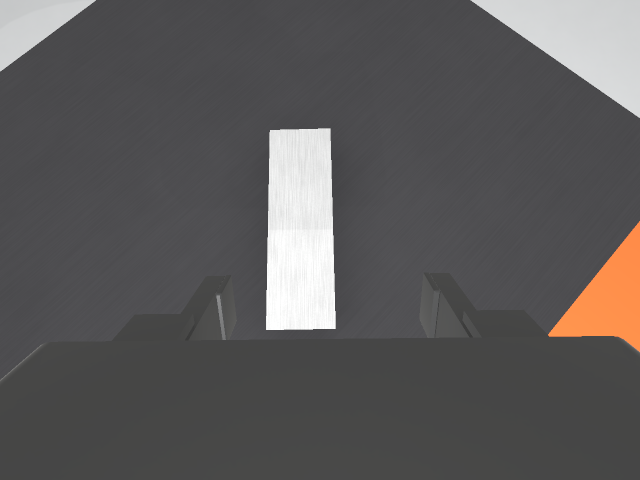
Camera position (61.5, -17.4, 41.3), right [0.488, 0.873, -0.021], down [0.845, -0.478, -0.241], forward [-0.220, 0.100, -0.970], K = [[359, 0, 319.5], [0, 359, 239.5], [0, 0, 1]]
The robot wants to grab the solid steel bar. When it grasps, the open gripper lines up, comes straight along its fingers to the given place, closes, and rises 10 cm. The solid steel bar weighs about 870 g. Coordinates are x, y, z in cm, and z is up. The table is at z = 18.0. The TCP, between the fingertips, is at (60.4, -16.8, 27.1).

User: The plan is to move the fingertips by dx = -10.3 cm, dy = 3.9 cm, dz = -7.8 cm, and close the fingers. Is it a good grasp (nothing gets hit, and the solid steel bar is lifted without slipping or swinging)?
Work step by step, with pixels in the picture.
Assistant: Open fingertips: (249, 146) and (357, 143)
Their height above the table: 1.3 cm
Way in: clear.
The fingers overlap it by 1.8 cm from their tips.
Width at the pads: 3.9 cm
Once gripped, the pads press on it head-on.
Weight: about 870 g
Center of mass: (301, 227)
That's more twist than the pads can resist.
Answer: No.
